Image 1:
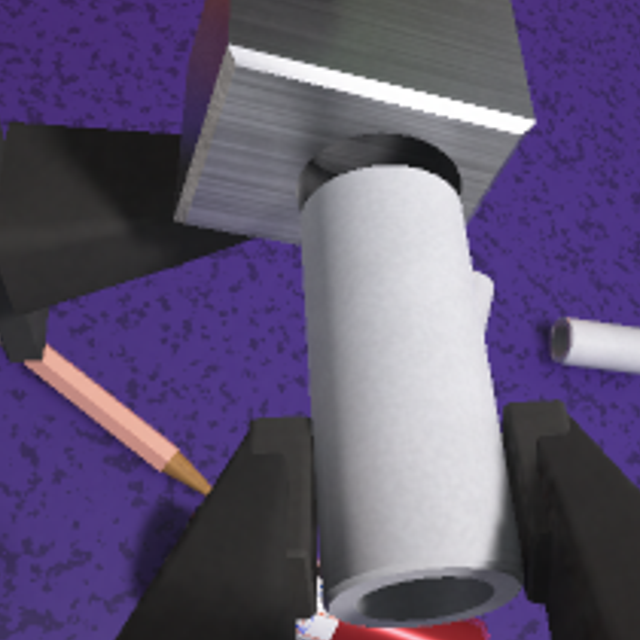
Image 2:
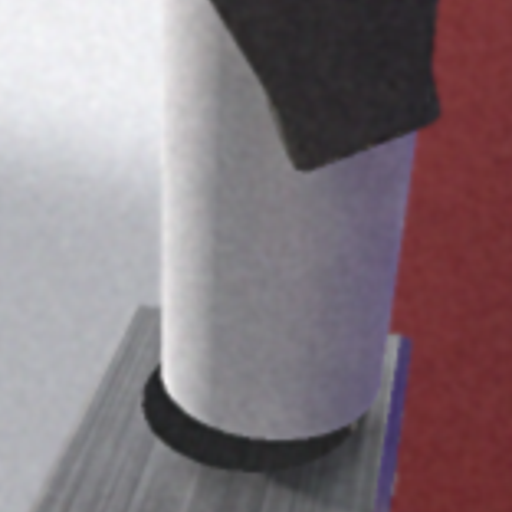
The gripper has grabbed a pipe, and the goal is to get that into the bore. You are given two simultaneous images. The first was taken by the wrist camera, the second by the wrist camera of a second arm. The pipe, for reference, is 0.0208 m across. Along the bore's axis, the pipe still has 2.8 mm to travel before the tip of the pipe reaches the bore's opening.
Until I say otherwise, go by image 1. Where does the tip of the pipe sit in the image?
[381, 219]

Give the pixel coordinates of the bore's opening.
[379, 192]

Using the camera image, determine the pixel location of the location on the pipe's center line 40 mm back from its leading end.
[415, 514]

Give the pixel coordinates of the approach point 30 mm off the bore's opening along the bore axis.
[393, 394]

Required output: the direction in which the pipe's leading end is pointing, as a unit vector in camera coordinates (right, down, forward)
[-0.11, -0.83, 0.55]

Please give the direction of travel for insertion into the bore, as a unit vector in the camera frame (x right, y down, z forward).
[-0.07, -0.81, 0.59]

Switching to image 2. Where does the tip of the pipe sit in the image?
[271, 371]

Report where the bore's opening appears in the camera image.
[251, 396]

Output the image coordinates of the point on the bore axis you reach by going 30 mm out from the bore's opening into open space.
[255, 104]

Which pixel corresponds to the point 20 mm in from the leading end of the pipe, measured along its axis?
[284, 178]

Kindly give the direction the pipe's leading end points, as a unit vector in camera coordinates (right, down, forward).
[-0.03, 0.80, 0.59]

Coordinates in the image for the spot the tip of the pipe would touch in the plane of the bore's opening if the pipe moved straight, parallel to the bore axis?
[270, 394]

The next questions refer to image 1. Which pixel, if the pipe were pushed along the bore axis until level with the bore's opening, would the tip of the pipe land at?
[380, 202]

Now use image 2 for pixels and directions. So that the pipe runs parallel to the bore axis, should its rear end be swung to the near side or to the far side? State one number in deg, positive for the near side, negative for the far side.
3

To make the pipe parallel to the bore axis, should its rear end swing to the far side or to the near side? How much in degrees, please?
near side, 3°

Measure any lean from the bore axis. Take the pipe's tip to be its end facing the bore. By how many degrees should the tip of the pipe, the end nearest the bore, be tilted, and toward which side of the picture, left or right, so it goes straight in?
2° to the right

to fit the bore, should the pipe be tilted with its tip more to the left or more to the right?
right

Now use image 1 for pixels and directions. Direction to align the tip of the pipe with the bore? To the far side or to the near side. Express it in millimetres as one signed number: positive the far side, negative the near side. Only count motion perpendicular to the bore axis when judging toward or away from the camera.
-1.9

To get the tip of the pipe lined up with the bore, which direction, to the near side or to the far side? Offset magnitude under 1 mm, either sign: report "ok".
near side
